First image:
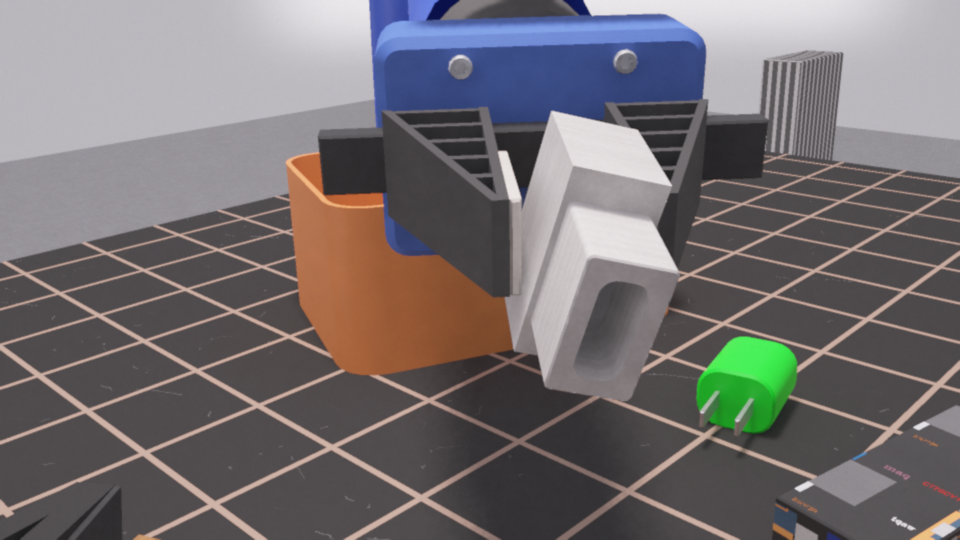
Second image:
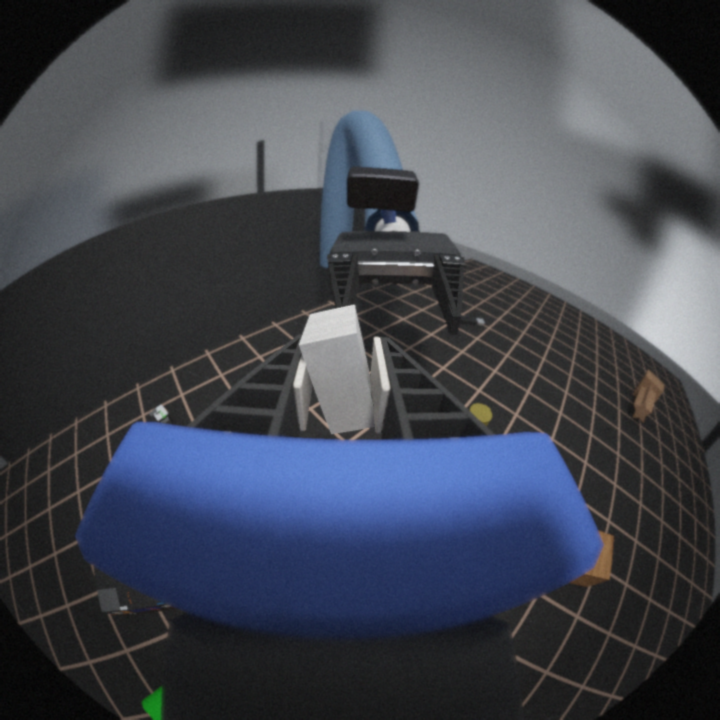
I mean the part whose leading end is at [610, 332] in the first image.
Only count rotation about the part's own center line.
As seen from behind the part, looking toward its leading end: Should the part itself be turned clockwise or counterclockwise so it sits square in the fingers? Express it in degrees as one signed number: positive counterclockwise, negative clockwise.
-14.9
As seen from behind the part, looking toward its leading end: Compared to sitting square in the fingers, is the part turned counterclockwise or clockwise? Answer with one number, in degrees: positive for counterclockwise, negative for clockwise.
14.9
